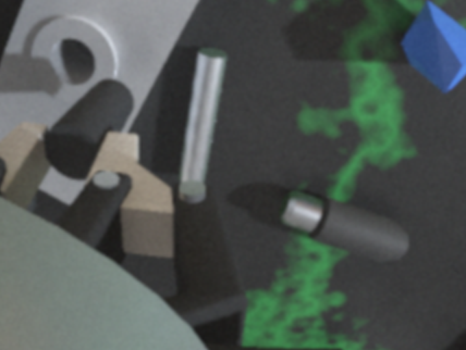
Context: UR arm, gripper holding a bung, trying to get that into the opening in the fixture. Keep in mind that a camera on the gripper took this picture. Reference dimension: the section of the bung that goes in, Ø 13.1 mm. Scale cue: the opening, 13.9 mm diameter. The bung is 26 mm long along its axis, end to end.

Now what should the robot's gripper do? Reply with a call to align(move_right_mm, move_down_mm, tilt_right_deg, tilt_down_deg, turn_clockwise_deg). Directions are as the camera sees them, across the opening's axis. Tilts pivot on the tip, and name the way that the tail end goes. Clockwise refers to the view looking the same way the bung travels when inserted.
align(-15.5, -4.8, 5, -3, 0)

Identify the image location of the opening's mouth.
x=72, y=62

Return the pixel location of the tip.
x=112, y=99

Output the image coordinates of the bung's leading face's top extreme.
x=110, y=78

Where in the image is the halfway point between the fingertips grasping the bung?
x=79, y=149

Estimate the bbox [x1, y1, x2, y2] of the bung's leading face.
[91, 78, 134, 120]

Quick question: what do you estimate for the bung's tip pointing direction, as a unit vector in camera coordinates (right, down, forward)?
[0.12, -0.37, 0.92]

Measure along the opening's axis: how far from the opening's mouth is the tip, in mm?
14.5 mm

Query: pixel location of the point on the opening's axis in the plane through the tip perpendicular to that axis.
x=53, y=80

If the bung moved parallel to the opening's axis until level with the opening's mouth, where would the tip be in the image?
x=125, y=78
